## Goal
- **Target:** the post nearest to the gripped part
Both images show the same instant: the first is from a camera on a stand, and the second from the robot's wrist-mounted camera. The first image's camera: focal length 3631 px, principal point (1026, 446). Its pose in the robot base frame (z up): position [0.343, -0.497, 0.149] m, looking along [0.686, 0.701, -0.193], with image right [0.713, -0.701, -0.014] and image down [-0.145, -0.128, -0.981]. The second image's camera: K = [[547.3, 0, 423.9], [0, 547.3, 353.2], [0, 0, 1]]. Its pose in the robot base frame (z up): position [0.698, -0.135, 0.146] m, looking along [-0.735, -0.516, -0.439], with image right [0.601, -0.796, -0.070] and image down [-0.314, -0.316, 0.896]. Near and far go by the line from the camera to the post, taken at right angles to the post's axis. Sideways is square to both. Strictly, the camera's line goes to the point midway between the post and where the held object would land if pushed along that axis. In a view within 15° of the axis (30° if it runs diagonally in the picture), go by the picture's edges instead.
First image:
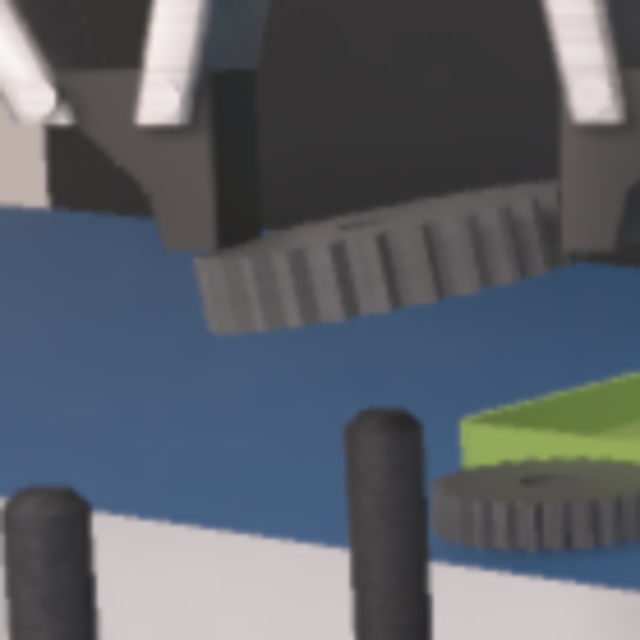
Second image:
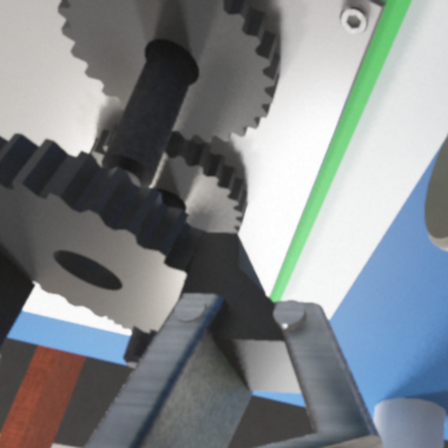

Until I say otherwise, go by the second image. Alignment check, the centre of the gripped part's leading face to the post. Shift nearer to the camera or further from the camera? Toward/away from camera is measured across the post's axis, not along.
Further

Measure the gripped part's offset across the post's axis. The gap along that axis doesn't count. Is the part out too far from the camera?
No

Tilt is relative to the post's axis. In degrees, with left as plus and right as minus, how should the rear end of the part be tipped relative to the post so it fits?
-8°

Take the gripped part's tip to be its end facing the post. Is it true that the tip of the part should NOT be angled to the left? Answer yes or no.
no
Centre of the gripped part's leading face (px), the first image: (402, 291)
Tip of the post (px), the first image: (382, 411)
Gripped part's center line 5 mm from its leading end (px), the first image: (393, 250)
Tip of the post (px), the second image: (124, 179)
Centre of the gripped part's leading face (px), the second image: (112, 233)
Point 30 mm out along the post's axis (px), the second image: (72, 305)
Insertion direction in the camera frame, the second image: [0.07, -0.90, 0.44]
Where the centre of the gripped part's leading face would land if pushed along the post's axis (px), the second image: (135, 175)
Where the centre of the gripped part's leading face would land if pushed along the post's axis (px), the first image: (407, 409)

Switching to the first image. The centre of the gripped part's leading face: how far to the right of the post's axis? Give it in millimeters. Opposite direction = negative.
3.0

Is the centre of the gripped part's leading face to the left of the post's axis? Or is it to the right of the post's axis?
Right
